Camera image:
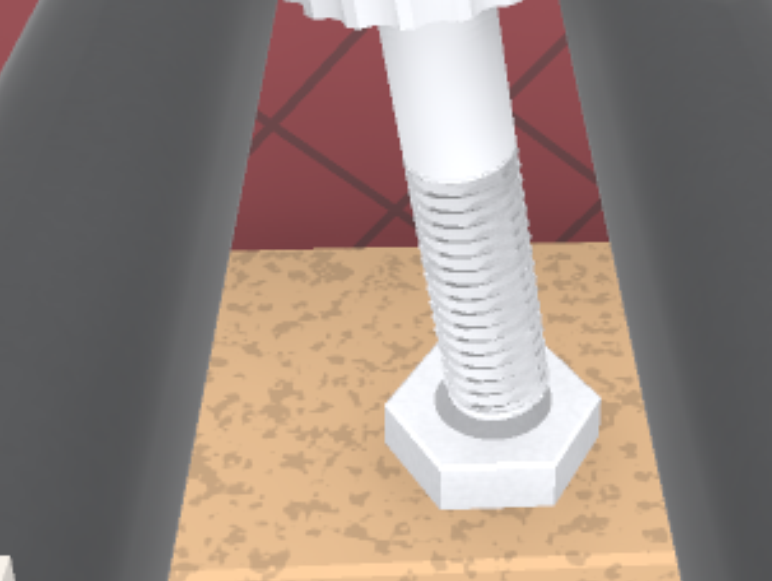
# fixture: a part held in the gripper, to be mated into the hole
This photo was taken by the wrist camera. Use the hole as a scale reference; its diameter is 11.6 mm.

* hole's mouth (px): [493, 398]
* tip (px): [498, 384]
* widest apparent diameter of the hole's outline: 117 px
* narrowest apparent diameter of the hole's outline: 80 px
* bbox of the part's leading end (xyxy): [448, 349, 548, 422]
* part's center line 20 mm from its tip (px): [470, 217]
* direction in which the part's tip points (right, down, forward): [0.11, 0.86, 0.50]
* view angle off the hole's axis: 49°
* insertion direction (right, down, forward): [-0.02, 0.89, 0.45]
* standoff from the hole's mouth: 4.9 mm
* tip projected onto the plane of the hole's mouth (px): [497, 424]
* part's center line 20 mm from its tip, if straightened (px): [501, 207]
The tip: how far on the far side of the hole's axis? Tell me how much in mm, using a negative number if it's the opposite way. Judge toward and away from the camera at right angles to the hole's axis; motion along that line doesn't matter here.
-3.8
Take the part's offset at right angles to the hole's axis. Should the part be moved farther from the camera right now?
Yes
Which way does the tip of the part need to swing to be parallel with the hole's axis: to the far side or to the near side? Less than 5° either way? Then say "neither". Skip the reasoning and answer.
neither
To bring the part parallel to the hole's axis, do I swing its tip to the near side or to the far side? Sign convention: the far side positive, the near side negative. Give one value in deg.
-4
